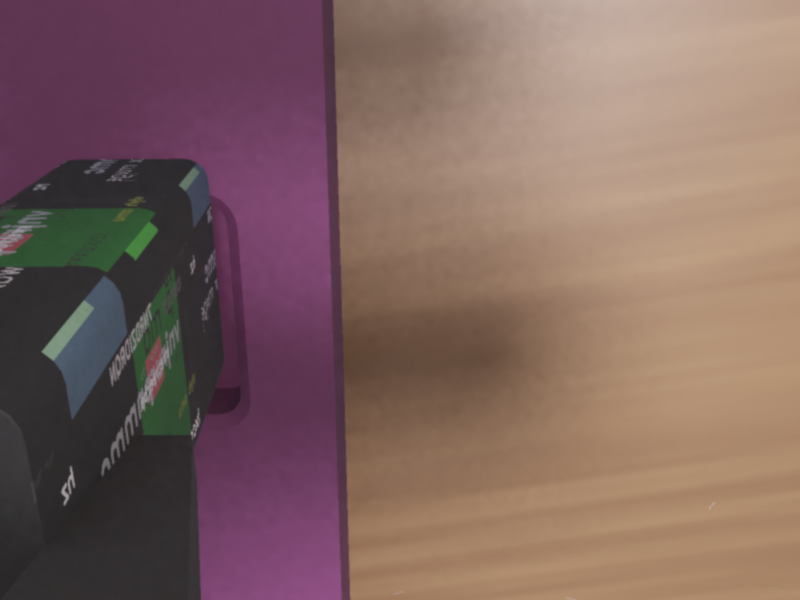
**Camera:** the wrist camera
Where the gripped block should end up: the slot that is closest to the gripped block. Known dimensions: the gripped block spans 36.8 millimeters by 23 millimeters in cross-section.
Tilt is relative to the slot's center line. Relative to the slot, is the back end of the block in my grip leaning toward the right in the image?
Yes
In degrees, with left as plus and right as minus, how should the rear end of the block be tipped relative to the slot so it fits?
+2°
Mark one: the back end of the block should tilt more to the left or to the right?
left
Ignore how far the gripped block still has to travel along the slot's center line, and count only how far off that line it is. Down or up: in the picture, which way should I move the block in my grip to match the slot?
down
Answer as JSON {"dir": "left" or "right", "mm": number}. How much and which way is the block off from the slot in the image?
{"dir": "left", "mm": 1.3}
